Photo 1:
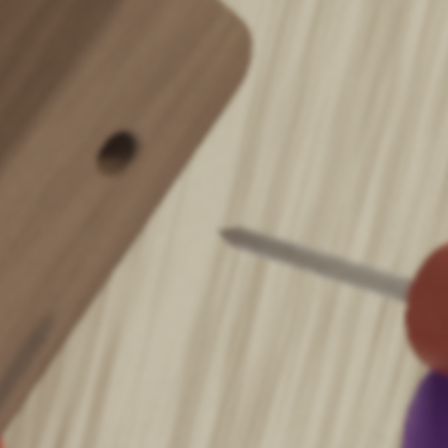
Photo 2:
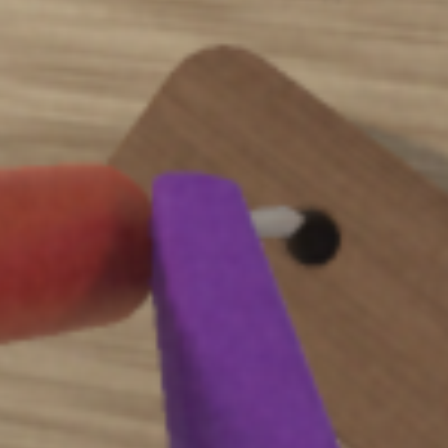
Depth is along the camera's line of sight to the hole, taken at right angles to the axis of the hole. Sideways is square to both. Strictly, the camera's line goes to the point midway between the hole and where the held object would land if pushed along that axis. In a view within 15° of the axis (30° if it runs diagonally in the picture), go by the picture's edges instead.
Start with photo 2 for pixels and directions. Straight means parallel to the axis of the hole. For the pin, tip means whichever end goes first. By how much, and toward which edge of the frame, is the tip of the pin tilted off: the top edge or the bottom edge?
7° toward the top edge
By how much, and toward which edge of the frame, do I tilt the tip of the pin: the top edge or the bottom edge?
7° toward the bottom edge
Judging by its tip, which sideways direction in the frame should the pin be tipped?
Left
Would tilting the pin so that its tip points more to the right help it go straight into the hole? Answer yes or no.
no
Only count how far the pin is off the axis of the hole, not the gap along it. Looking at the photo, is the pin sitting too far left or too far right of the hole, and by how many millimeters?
Too far right, 1 mm
